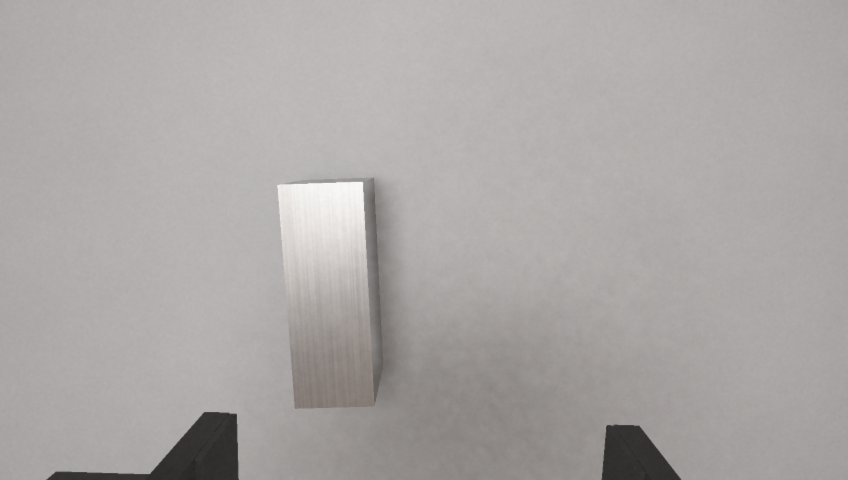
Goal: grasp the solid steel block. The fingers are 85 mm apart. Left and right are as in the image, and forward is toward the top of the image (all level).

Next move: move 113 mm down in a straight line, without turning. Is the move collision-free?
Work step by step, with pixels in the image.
Path of the gripper's tip: [420, 461] to [424, 317]
Height above the table: 135 mm to 22 mm
After 93 mm, a finger hits the solid steel block at [315, 352].
Answer: No
